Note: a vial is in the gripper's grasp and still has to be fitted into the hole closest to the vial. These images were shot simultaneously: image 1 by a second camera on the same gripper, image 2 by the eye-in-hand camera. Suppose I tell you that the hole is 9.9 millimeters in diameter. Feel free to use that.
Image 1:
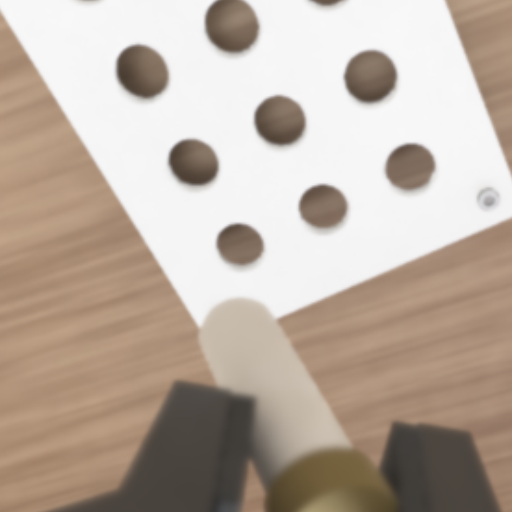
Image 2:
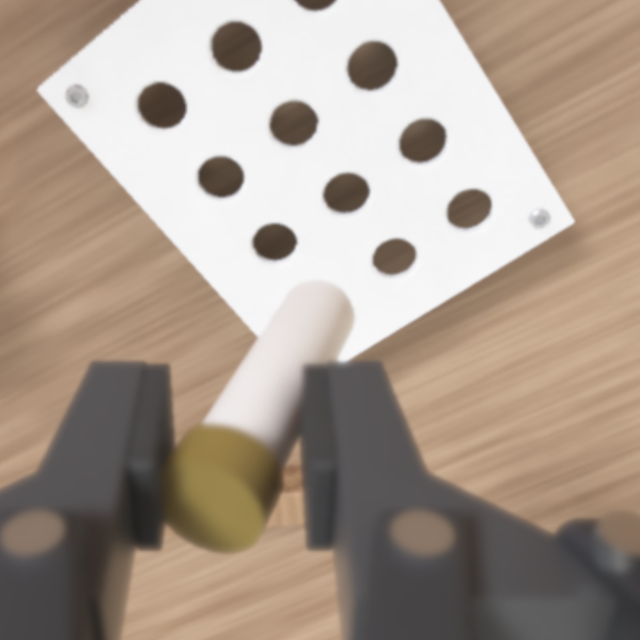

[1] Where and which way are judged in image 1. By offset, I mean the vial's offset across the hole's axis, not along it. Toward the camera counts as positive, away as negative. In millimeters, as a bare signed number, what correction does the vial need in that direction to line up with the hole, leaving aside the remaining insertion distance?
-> 2.7

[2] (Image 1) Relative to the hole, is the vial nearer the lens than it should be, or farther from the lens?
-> Farther

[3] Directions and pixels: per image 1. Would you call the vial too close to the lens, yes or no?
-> No

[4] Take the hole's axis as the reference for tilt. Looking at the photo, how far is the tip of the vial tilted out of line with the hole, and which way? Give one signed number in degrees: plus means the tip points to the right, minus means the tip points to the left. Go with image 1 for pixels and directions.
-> -20°

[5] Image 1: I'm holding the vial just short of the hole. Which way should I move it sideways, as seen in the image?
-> Right.

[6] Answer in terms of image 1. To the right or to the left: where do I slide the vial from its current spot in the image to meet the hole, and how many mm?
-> To the right, 0.9 mm
